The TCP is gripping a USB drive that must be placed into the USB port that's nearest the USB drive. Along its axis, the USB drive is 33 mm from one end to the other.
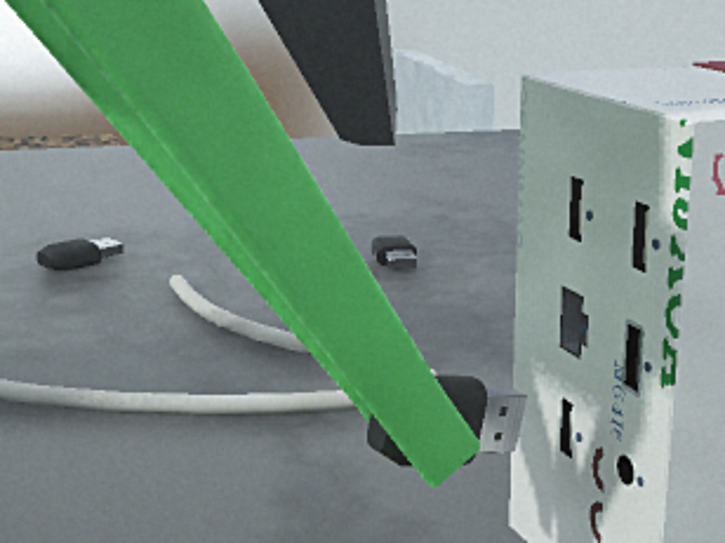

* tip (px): (515, 420)
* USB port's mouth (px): (566, 427)
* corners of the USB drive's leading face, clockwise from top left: (514, 388), (528, 395), (516, 452), (502, 444)
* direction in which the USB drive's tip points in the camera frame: [0.75, 0.02, 0.66]
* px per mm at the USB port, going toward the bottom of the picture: 4.8
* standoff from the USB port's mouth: 12.3 mm
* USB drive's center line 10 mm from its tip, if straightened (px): (470, 428)
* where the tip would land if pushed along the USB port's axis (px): (567, 410)
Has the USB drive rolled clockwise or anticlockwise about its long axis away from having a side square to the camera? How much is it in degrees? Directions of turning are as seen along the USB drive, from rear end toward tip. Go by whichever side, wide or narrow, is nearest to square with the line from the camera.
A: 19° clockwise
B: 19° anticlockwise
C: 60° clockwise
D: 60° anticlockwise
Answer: A
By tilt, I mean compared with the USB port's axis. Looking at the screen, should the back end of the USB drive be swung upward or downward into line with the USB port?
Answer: downward
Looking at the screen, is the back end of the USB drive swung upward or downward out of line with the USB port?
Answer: upward
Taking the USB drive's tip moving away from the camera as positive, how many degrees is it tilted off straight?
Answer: 16°
